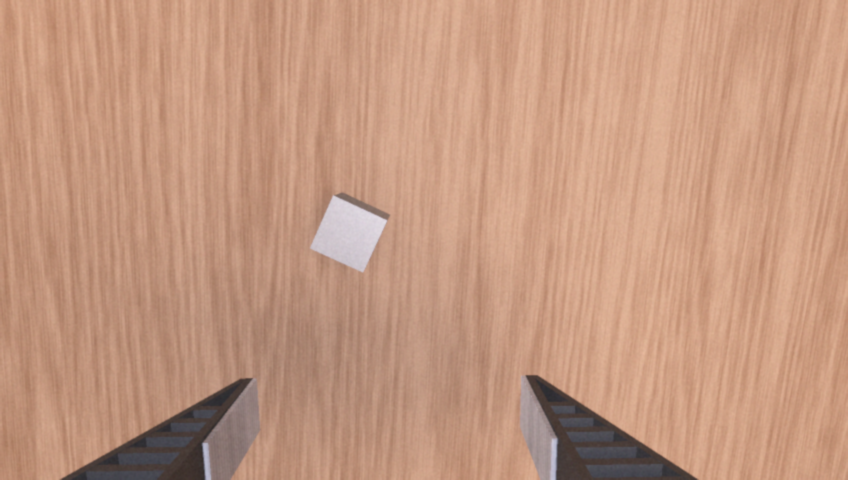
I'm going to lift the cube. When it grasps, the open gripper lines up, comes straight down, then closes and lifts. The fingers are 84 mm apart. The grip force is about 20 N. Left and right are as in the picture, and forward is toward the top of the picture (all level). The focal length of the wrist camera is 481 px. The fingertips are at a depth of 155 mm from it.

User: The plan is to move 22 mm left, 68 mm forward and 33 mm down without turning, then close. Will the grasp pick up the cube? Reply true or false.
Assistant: false

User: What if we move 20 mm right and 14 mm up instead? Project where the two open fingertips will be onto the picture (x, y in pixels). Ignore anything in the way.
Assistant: (311, 426) and (597, 423)

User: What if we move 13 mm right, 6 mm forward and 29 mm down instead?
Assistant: (318, 352) and (539, 349)
